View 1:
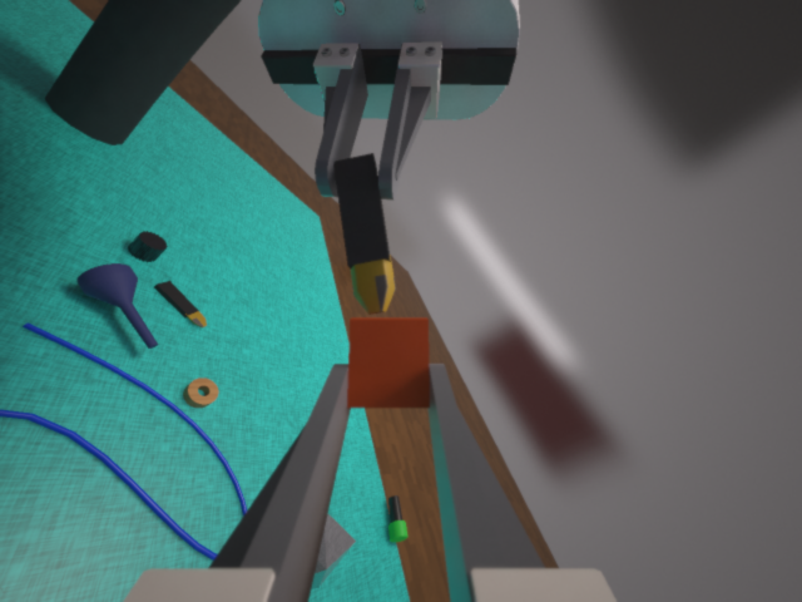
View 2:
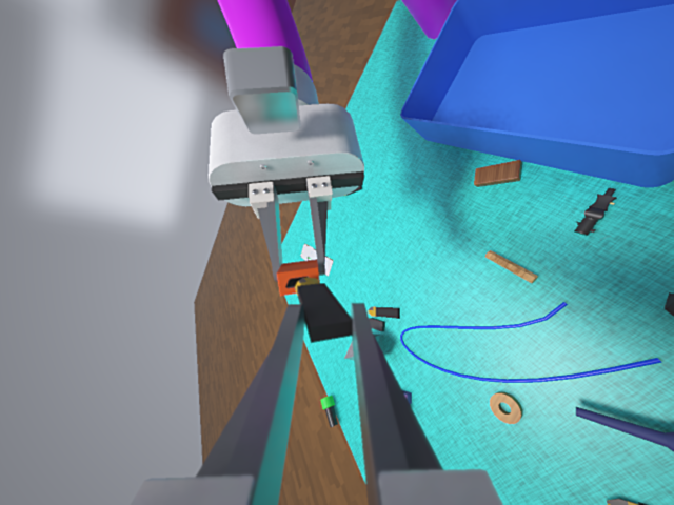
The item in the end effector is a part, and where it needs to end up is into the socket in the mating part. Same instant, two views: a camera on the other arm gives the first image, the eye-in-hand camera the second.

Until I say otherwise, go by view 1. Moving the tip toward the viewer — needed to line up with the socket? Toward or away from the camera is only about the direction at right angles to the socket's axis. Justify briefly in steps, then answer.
View 1: tip at [376, 312], socket at [390, 320]
View 2: tip at [305, 279], socket at [299, 282]
Let g be the gap along the axis, d the offset away from view 1's camera, and s the offset to the right in view 1
s ≈ -4.5 mm
In view 1 it looks 2.7 mm out along the axis: 0.99 g - 0.12 d = 2.7
In view 2 it looks -2.2 mm out along the axis: 0.3 g + 0.9 d + 0.31 s = -2.2
Solving: g = 2.5 mm, d = -1.7 mm
So: no
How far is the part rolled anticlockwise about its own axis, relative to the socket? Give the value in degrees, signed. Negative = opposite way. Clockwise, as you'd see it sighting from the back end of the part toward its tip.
-5
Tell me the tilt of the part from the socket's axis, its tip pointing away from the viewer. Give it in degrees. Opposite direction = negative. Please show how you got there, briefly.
Tip at [376, 312]
50 mm back along its center line: [358, 185]
If it were straight, that would be at [379, 179]
The difference has a component of 5.0 px away from the viewer
At about 1.62 px/mm, that's 5.0 / 1.62 = 3.1 mm
Its back end leans asin(3.1 / 50) = 4° that way, so its tip points toward the viewer
So: -4
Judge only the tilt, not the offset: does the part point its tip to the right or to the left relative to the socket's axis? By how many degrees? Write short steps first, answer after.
Tip at [376, 312]
50 mm back along its center line: [358, 185]
If it were straight, that would be at [379, 179]
The difference has a component of 21.1 px to the left
At about 2.67 px/mm, that's 21.1 / 2.67 = 7.9 mm
Its back end leans asin(7.9 / 50) = 9° that way, so its tip points to the right
So: right, 9 degrees
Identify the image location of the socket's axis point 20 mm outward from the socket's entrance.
[390, 264]
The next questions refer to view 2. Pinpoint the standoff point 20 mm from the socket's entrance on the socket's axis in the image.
[297, 293]
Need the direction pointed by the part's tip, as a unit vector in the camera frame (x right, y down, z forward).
[-0.28, -0.20, 0.94]
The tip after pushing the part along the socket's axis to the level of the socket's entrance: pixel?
[306, 277]
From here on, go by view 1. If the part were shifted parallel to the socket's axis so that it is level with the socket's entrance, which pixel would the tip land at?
[376, 320]
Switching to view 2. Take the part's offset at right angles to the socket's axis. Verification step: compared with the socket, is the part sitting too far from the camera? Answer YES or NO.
NO
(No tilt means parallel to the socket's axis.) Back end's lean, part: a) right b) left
a
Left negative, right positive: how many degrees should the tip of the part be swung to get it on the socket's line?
10°
